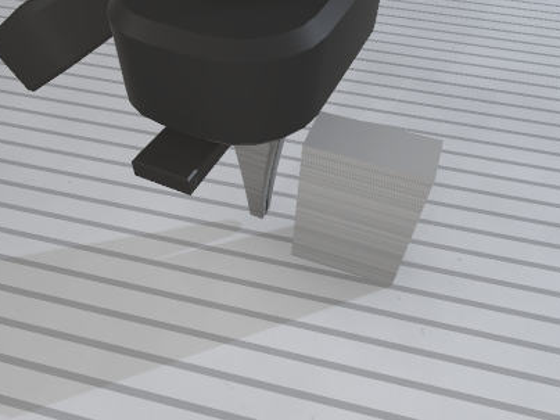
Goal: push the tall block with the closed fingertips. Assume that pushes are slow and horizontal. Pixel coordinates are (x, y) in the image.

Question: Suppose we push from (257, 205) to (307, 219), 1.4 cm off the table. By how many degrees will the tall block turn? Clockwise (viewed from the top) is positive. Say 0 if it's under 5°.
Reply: 0
